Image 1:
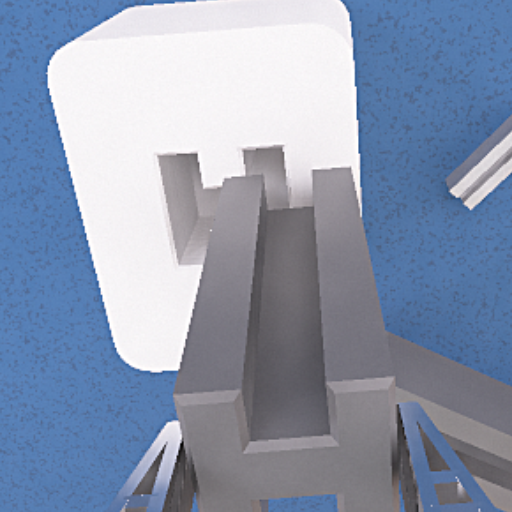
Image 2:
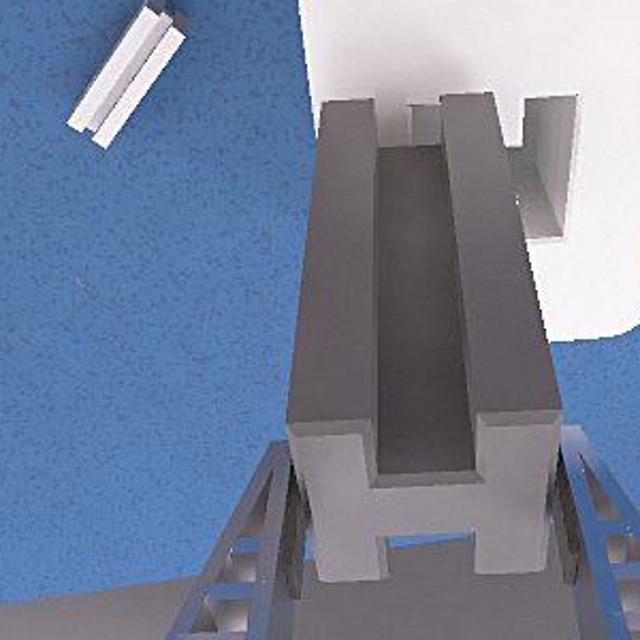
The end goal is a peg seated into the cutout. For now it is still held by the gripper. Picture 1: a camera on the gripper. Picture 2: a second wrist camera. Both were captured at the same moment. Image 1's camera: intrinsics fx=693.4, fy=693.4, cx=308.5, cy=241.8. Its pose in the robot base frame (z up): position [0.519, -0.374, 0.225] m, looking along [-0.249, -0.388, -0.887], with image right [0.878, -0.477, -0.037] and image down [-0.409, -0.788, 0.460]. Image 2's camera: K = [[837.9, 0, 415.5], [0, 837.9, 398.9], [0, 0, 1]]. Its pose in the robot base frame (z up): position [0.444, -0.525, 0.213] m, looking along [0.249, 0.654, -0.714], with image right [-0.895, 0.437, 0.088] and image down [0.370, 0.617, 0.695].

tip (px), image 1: [293, 227]
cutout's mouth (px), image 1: [227, 210]
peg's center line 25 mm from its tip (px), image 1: [293, 273]
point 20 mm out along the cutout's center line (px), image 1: [216, 244]
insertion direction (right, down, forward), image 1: [0.04, -0.46, 0.89]
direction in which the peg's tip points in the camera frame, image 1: [-0.02, -0.46, 0.89]
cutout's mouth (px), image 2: [493, 178]
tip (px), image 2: [411, 171]
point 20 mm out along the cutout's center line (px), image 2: [509, 230]
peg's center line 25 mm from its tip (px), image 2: [414, 239]
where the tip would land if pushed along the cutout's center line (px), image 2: [410, 164]
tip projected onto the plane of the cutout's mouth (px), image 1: [294, 222]
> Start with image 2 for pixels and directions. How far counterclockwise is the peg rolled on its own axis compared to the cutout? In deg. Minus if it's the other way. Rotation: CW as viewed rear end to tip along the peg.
+0.2
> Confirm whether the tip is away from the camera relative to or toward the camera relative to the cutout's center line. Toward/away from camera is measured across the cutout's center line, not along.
toward
